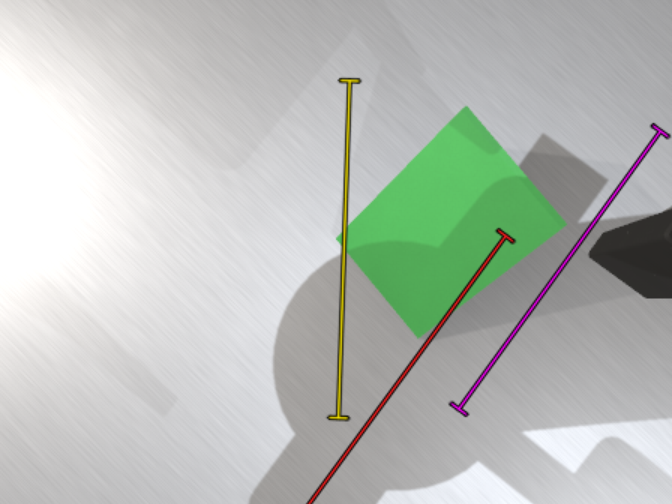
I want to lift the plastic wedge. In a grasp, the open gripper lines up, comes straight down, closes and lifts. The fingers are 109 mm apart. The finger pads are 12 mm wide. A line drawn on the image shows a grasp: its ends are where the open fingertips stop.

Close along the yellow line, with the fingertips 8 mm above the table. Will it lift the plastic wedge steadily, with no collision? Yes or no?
No
